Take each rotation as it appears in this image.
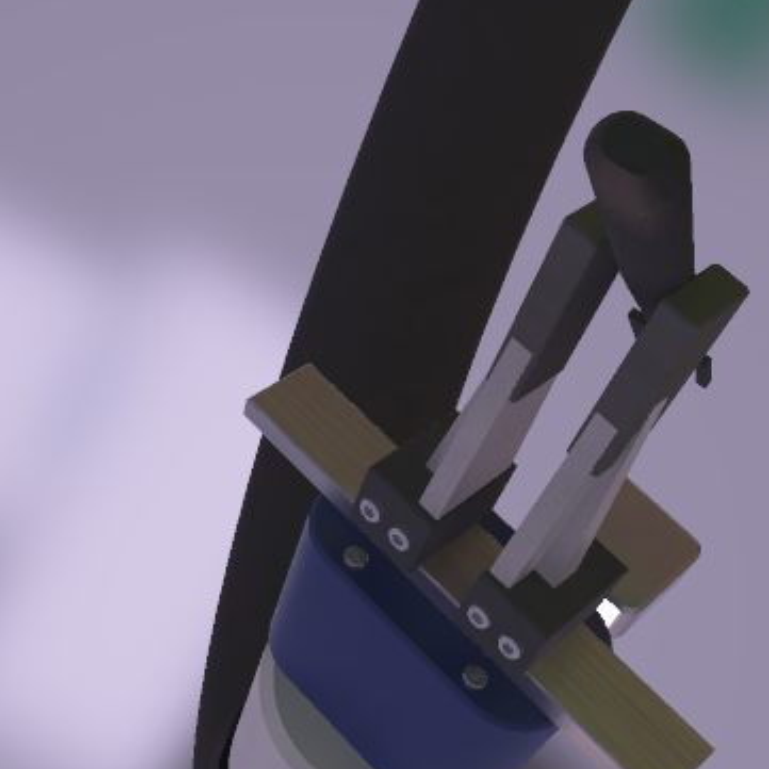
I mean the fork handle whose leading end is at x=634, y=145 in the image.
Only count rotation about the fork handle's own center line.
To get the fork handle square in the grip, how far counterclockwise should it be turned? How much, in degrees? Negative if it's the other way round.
-7

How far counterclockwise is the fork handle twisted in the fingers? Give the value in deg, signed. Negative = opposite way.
7
